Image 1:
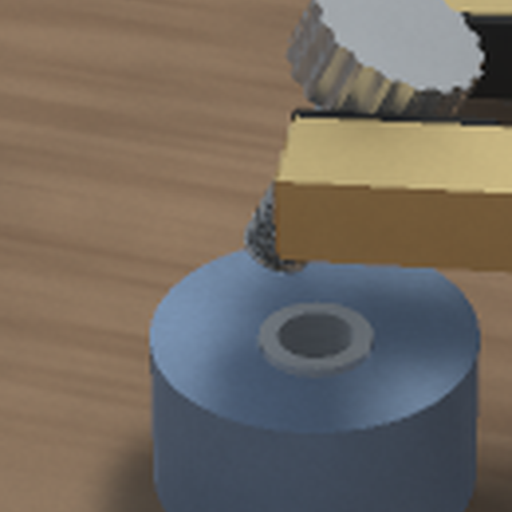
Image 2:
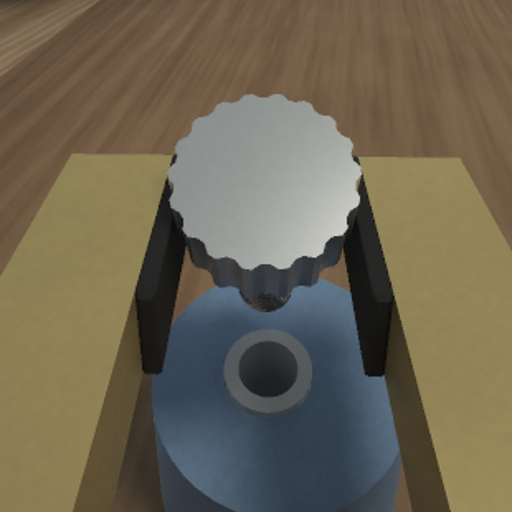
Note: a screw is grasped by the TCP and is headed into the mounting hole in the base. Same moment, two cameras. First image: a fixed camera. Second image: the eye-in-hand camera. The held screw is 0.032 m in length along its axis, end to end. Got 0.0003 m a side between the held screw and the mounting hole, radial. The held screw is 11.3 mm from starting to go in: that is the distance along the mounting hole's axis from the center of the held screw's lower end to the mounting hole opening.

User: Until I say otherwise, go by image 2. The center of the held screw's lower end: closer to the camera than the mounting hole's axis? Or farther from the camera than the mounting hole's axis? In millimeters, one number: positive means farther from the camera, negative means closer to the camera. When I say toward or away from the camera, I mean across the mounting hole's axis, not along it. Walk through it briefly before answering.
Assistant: Image 2: tip at [266, 283], mounting hole at [268, 367]
Image 1: tip at [274, 249], mounting hole at [316, 335]
Let g be the gap along the axis, d the offset away from image 2's camera, and s the offset to the right in image 2
s ≈ -0.4 mm
In image 2 it looks 10.3 mm out along the axis: 0.59 g + 0.81 d = 10.3
In image 1 it looks 9.3 mm out along the axis: 0.81 g + 0.09 d + 0.58 s = 9.3
Solving: g = 11.3 mm, d = 4.5 mm
=> 4.5
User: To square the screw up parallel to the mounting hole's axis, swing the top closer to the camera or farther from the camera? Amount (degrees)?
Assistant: farther, 25°
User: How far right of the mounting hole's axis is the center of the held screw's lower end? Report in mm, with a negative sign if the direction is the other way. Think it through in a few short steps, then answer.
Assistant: Tip at [266, 283], mounting hole at [268, 367]
Gap along the axis ≈ 11.3 mm
Pushed straight in, it lands at [265, 339]
Its miss has a component of 3.0 px left
Scale that way ≈ 6.86 px/mm
Offset = 3.0 / 6.86 = 0.4 mm
=> -0.4
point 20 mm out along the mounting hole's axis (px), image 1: [316, 183]
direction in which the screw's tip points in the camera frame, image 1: [-0.36, 0.67, 0.65]
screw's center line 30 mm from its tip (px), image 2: [264, 182]
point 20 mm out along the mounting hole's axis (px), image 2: [269, 260]
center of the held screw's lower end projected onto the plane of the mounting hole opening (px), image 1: [275, 334]
